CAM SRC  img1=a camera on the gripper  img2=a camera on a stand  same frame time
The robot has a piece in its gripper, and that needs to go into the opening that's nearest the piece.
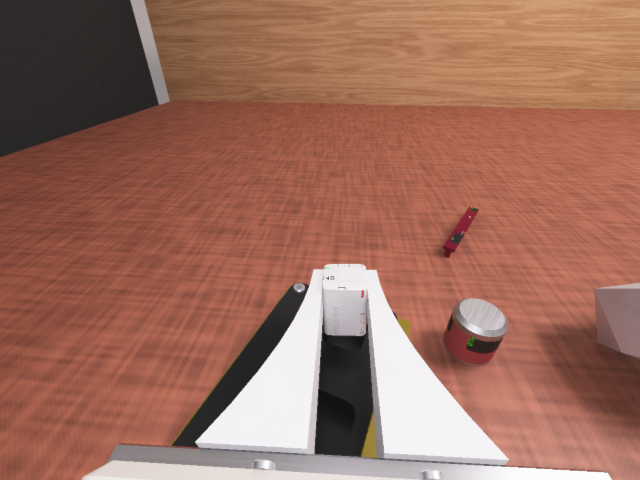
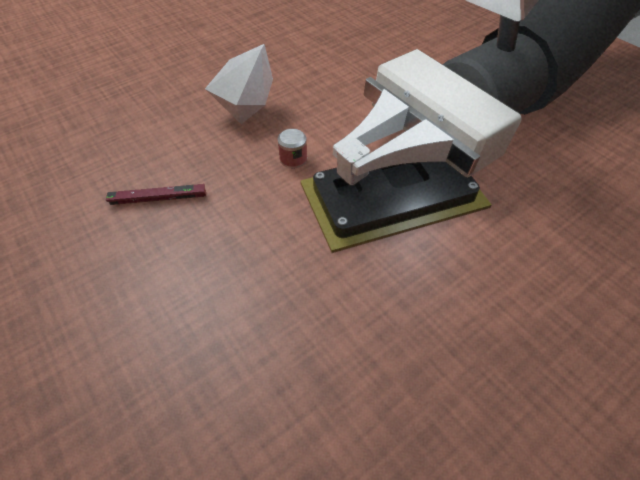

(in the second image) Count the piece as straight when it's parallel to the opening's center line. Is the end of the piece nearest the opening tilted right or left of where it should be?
right
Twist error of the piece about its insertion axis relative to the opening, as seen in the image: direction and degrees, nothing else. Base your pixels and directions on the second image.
counterclockwise 19°
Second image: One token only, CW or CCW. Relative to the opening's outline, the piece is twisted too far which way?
CCW
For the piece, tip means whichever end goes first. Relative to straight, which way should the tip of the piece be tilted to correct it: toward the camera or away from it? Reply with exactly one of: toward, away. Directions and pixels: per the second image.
toward
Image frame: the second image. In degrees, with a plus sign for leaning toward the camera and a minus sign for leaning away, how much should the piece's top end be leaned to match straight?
-6°
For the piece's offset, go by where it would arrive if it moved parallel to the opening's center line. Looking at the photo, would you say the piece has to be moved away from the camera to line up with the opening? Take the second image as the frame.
No
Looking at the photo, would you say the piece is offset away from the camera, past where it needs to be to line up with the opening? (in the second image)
Yes
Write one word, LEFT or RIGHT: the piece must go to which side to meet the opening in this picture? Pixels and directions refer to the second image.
LEFT
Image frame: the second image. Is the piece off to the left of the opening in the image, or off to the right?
It's off to the right.
